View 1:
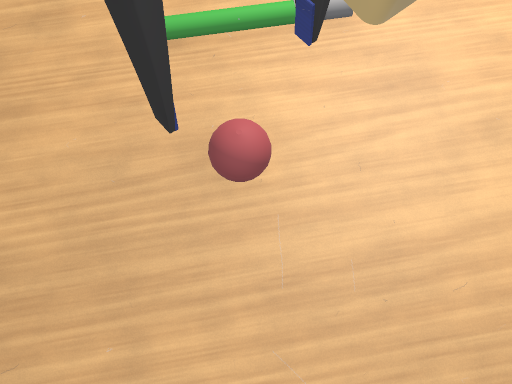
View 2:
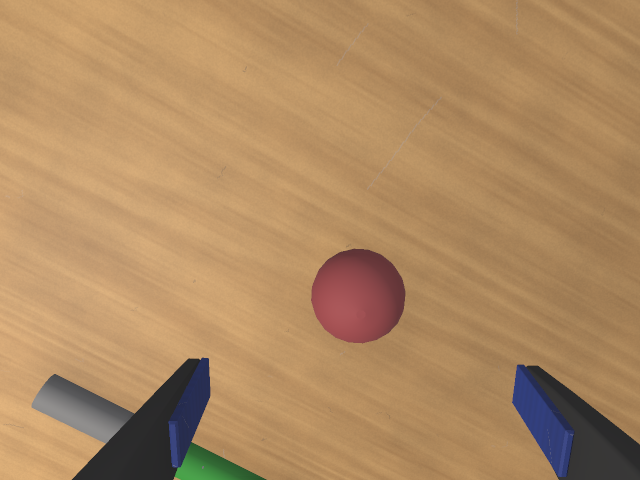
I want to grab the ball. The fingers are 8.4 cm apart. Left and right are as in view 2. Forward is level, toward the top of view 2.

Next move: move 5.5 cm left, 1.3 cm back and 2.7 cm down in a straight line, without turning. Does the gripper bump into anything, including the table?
No
